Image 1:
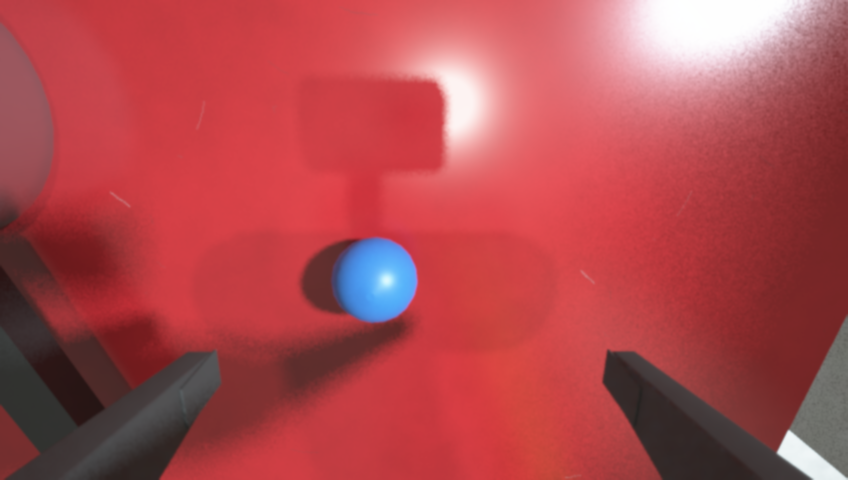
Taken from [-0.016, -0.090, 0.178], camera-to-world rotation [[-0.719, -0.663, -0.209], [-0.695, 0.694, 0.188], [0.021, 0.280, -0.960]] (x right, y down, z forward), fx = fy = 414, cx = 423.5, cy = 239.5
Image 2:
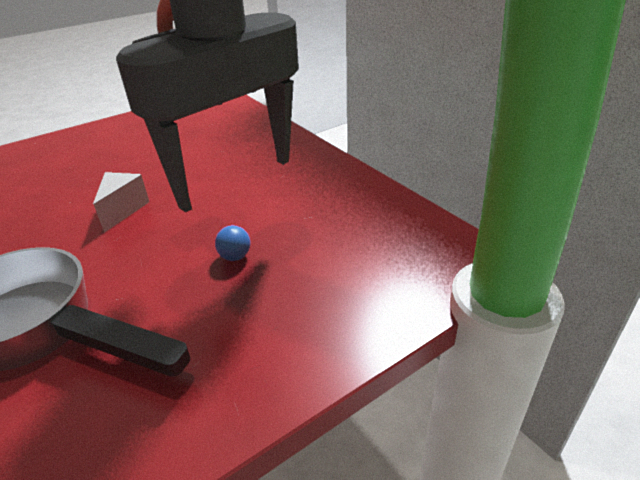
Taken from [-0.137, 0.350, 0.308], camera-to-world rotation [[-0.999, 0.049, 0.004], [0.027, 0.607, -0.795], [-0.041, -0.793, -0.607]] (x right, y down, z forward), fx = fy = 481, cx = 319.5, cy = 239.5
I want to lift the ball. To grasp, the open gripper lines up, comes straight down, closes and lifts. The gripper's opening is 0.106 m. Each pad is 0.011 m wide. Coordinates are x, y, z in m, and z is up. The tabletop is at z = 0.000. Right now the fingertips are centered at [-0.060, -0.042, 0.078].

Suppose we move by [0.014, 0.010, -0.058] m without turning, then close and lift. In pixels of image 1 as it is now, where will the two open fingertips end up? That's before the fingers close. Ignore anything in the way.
[240, 279] and [502, 280]

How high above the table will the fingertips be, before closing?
0.021 m

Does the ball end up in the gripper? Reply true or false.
true

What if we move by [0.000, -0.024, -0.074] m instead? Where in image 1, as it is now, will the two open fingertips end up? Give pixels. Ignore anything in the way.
[330, 233] and [573, 234]

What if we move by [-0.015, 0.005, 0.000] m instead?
[250, 408] and [622, 407]

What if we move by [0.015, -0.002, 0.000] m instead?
[175, 326] and [574, 326]
